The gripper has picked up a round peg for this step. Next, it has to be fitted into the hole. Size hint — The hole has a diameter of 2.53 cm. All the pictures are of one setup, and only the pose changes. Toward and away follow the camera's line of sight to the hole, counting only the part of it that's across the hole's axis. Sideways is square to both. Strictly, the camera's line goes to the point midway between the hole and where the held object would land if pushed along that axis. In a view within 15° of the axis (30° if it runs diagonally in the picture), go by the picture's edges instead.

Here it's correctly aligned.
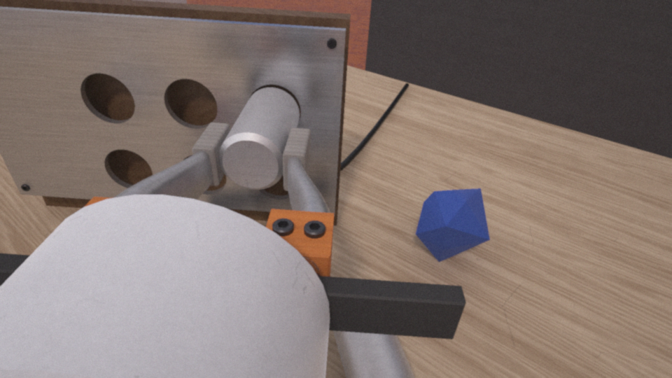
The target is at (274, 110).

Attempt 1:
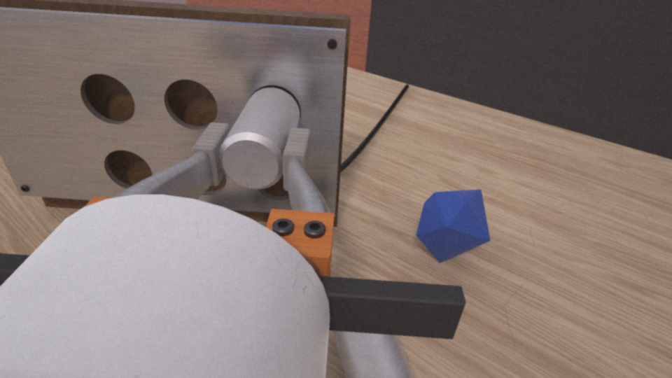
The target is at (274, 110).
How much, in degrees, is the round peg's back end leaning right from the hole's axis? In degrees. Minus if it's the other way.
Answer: -0.1

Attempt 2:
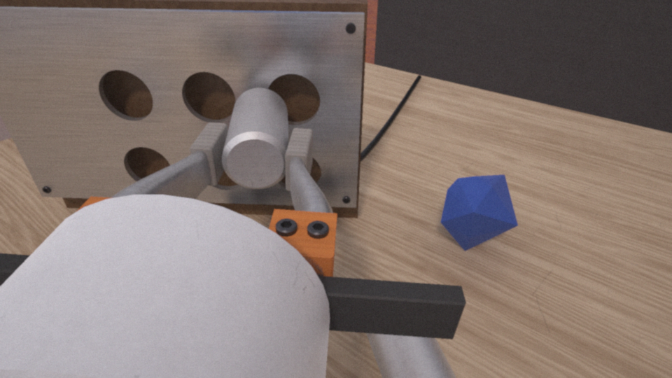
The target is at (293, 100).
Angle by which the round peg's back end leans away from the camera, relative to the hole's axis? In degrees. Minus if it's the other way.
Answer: -4.7
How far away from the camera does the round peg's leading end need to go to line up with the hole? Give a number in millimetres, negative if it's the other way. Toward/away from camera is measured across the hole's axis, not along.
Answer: -11.4
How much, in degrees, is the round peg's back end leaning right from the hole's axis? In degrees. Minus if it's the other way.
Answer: 8.2
